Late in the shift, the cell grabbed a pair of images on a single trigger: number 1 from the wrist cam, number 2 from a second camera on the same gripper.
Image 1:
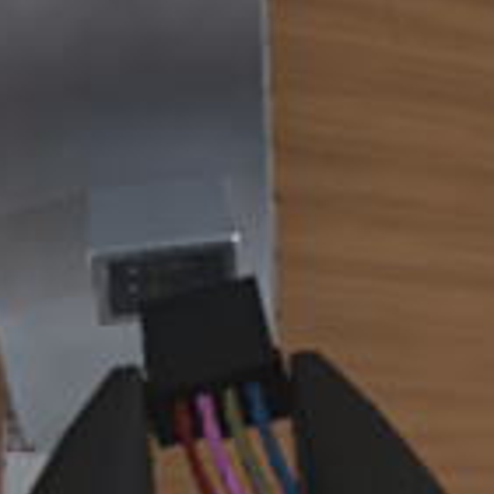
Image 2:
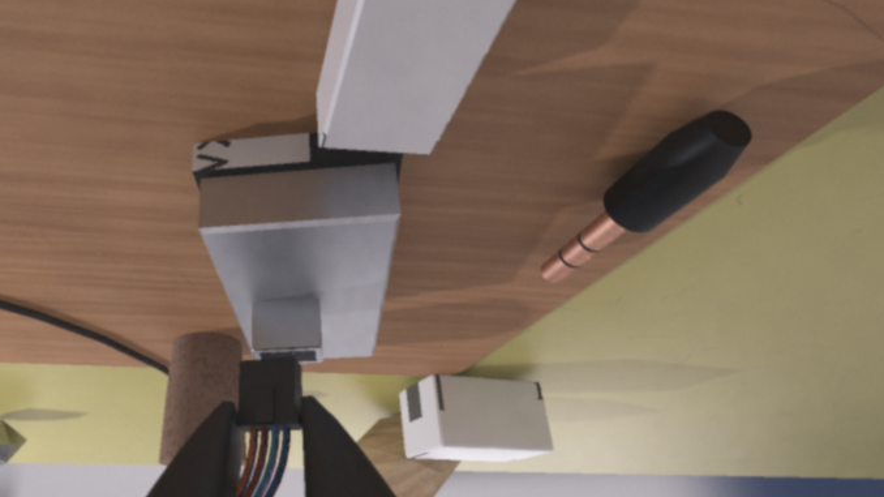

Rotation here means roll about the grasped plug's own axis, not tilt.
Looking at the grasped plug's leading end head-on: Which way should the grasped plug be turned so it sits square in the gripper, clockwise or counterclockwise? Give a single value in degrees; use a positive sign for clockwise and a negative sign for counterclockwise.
-9

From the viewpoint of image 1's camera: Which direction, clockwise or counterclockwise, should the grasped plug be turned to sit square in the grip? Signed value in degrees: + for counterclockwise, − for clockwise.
-9
